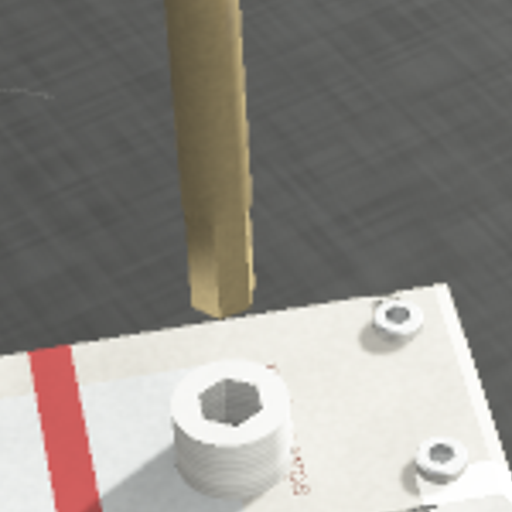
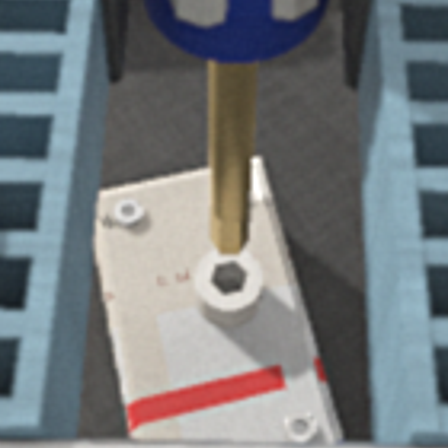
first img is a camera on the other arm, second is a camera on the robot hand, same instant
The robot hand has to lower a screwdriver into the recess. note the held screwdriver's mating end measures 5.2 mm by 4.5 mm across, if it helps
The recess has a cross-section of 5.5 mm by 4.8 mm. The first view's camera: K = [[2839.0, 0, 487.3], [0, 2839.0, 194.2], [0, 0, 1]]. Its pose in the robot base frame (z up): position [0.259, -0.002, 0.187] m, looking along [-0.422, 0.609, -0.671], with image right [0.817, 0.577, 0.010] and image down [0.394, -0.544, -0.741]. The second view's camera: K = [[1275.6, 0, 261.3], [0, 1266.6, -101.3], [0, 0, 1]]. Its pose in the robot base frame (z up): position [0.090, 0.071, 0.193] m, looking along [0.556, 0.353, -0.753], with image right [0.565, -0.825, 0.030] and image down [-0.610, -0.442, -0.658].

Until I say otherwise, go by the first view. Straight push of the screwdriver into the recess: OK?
Not yet. Twist the screwdriver 15.0 deg counterclockwise, as seen from its rear end. Then guide it straight in.
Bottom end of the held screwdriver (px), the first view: (223, 298)
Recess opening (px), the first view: (230, 402)
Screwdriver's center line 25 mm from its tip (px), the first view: (204, 43)
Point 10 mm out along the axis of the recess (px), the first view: (223, 311)
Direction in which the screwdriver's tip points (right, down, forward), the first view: [-0.01, 0.74, 0.67]
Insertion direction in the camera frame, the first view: [-0.01, 0.74, 0.67]
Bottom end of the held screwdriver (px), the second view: (229, 240)
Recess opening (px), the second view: (229, 277)
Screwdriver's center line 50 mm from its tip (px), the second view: (235, 20)
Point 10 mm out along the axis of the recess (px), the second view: (229, 245)
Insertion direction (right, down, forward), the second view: [-0.03, 0.66, 0.75]
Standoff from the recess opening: 11.4 mm
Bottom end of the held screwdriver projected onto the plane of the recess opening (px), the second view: (228, 277)
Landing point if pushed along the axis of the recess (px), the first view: (230, 401)
